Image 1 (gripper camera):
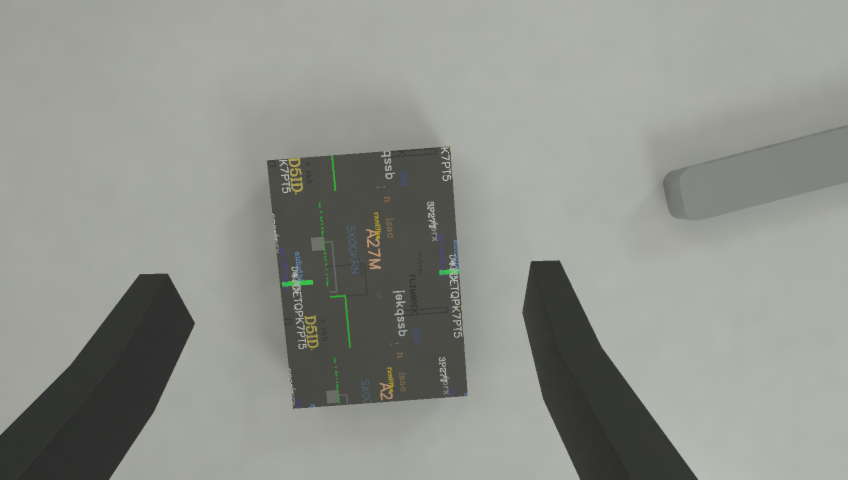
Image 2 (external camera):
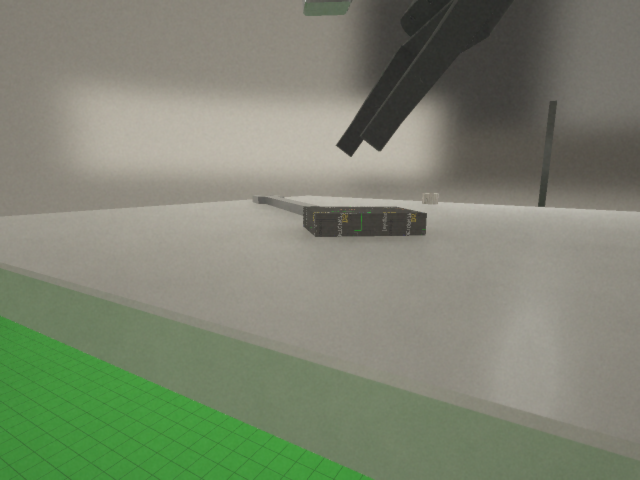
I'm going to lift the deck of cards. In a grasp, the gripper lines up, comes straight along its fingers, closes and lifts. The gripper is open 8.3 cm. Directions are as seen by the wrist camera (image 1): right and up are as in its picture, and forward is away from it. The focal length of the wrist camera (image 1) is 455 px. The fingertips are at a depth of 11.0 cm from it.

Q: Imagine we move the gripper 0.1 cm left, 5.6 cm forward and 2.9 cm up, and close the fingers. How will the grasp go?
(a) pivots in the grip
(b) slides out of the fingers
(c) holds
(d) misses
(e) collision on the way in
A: c

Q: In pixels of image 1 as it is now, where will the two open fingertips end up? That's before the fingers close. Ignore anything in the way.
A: (261, 199) and (489, 192)
